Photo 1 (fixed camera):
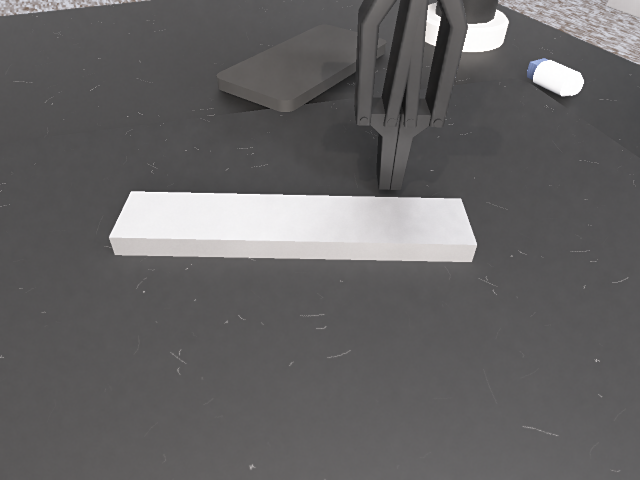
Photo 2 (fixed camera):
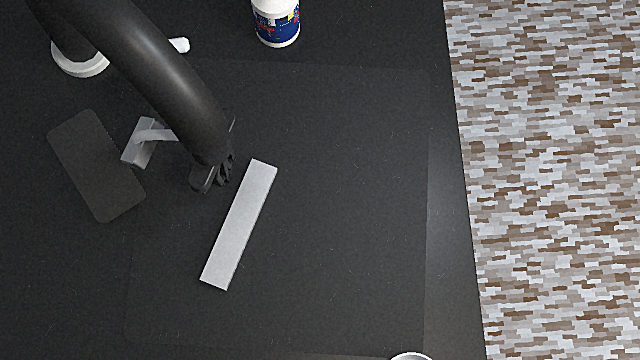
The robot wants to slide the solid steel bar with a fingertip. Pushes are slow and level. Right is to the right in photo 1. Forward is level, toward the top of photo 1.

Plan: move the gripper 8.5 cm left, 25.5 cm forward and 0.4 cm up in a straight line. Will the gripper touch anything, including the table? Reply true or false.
true
